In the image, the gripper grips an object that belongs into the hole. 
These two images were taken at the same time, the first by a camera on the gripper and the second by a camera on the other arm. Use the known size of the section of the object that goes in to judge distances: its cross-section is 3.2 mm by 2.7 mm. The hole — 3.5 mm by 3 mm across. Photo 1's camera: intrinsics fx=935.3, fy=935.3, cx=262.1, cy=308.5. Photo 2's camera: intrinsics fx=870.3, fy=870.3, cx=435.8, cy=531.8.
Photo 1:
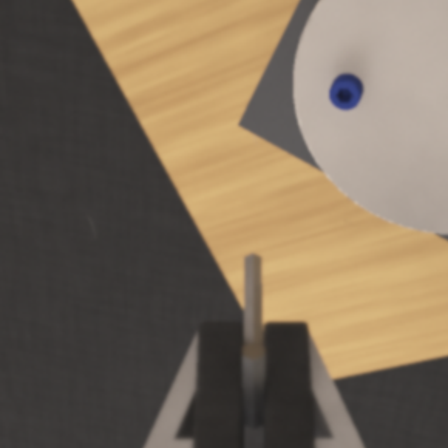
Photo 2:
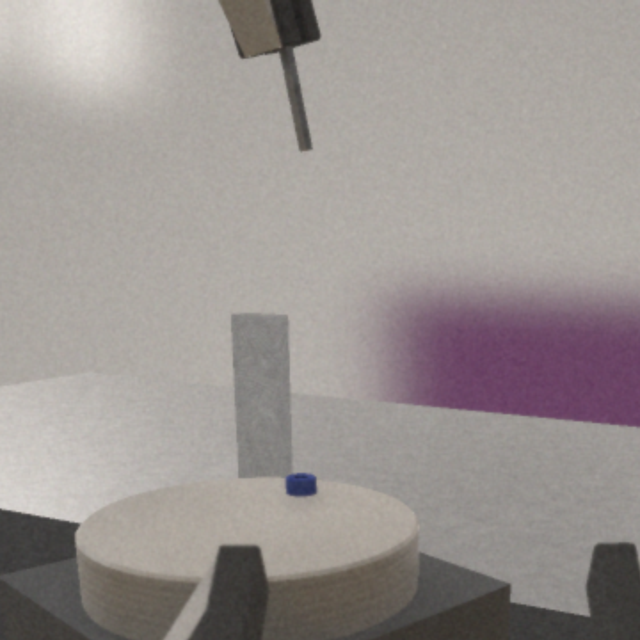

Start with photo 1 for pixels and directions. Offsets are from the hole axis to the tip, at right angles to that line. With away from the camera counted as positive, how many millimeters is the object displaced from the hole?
-1 mm

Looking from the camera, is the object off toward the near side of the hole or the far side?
Near side

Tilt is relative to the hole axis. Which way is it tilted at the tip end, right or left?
left
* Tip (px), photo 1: [253, 259]
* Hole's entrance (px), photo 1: [344, 95]
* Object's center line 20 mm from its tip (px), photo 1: [253, 348]
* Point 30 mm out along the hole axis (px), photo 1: [316, 159]
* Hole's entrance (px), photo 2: [301, 476]
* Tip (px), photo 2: [306, 150]
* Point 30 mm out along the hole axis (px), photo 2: [297, 342]
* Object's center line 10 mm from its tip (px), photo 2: [295, 96]
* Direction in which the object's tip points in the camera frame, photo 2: [0.14, 0.85, 0.50]
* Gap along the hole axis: 69 mm
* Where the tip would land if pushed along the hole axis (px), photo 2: [312, 474]
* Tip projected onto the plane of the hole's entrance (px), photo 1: [333, 87]

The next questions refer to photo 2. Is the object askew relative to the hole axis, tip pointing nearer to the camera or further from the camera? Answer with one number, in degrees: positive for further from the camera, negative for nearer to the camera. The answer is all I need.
11

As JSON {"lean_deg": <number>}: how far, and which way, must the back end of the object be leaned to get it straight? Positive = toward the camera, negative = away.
{"lean_deg": -11}
